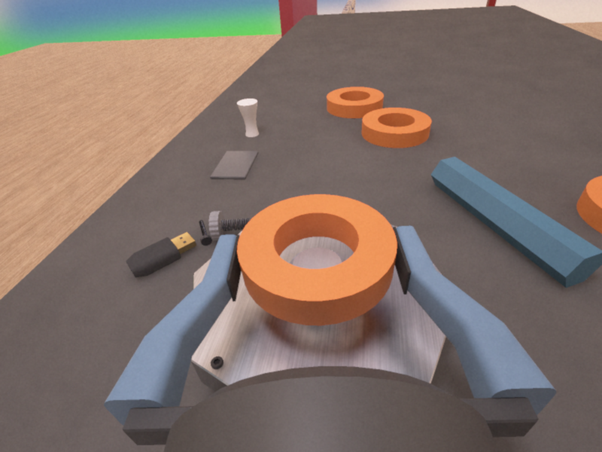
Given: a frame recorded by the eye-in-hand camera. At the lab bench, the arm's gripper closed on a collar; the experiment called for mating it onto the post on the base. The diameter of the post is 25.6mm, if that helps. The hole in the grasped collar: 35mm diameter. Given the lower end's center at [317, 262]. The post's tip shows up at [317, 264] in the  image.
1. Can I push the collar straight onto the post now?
Yes. It's lined up and straight, so guide it straight on.
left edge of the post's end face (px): [292, 265]
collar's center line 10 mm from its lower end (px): [316, 245]
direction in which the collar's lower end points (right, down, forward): [0.07, 0.78, 0.62]
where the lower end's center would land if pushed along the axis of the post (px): [317, 263]
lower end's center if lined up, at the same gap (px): [317, 263]
